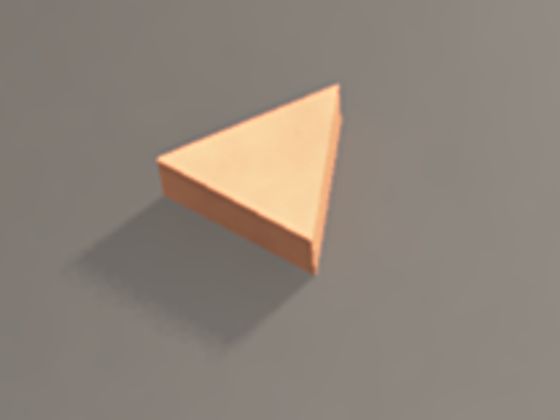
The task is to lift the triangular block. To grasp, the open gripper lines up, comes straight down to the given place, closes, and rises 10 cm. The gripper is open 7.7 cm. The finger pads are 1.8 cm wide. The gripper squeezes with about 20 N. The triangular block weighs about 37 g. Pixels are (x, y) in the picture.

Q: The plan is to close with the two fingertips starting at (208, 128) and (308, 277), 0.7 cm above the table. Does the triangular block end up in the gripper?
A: Yes.
